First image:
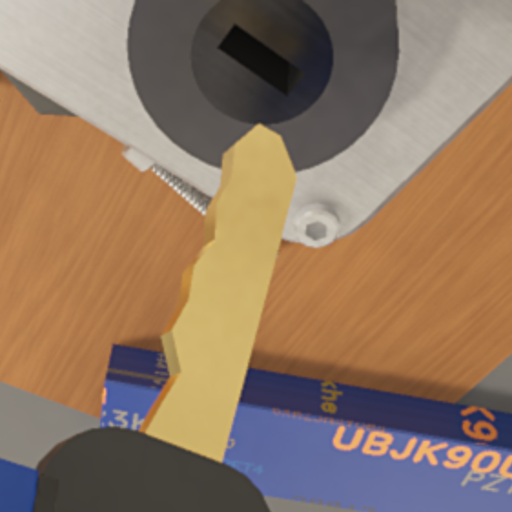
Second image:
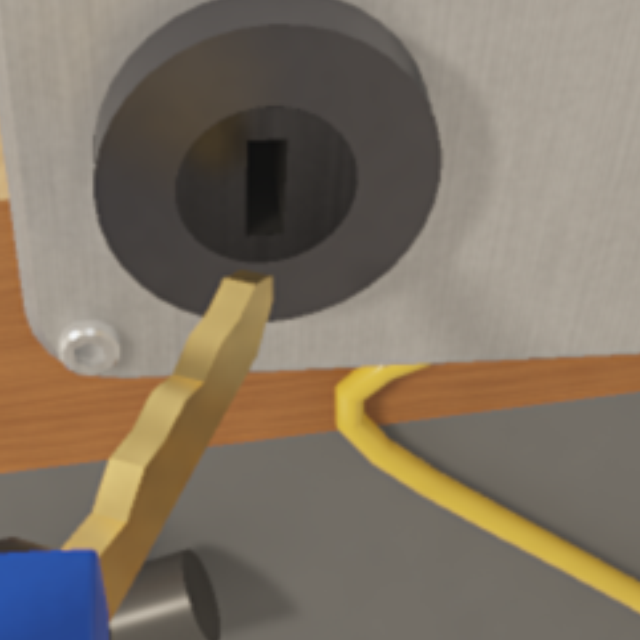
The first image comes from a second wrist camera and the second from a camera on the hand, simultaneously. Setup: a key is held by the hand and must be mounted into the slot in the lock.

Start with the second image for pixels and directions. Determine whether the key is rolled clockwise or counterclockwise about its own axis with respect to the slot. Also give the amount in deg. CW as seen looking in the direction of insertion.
counterclockwise, 2 degrees
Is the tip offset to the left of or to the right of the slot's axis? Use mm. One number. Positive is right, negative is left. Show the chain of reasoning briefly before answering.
Tip at (256, 284), slot at (265, 188)
Gap along the axis ≈ 9.4 mm
Pushed straight in, it lands at (247, 208)
Its miss has a component of 20.4 px left
Scale that way ≈ 13.4 px/mm
Offset = 20.4 / 13.4 = 1.5 mm
Final answer: -1.5
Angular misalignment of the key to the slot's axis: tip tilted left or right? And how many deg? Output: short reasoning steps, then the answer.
Tip at (256, 284)
20 mm back along its center line: (141, 484)
If it were straight, that would be at (280, 486)
The difference has a component of 139.2 px left
At about 16.03 px/mm, that's 139.2 / 16.03 = 8.7 mm
Its tail end leans asin(8.7 / 20) = 26° that way, so its tip points right
Final answer: right, 26 degrees
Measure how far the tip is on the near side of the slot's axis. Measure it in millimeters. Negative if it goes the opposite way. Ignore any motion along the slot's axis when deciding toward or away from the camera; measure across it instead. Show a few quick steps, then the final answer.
The second image: tip at (256, 284), slot at (265, 188)
The first image: tip at (263, 135), slot at (261, 60)
Let g be the gap along the axis, d the offset away from the second image's camera, and s the offset to the right in the second image
s ≈ -1.5 mm
In the second image it looks 6.5 mm out along the axis: 0.56 g + 0.83 d + 0.01 s = 6.5
In the first image it looks 0.8 mm across the axis (right is positive): 0.92 d + 0.4 s = 0.8
Solving: g = 9.4 mm, d = 1.5 mm
Final answer: -1.5
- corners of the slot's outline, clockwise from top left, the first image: (234, 22), (306, 73), (287, 96), (216, 47)
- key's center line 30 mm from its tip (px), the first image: (176, 444)
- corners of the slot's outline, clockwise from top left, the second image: (246, 140), (288, 137), (283, 233), (245, 235)
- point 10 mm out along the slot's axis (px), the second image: (276, 270)
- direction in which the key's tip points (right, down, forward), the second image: [0.43, -0.74, 0.52]
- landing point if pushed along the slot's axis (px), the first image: (267, 80)
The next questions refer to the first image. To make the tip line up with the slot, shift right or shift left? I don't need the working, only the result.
left
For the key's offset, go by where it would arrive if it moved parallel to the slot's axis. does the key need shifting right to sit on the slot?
no
